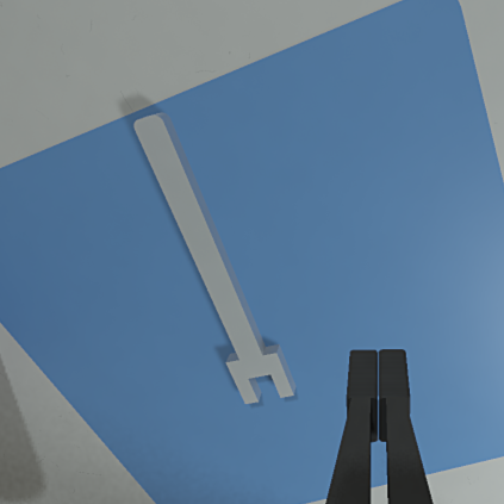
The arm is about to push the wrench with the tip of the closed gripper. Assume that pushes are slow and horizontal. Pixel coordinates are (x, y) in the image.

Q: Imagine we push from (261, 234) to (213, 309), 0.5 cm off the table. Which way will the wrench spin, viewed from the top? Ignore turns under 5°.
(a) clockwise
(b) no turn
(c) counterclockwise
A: b

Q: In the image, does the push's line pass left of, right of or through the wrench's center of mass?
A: Through it

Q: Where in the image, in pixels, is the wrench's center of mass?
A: (224, 288)

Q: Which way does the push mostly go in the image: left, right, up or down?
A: down
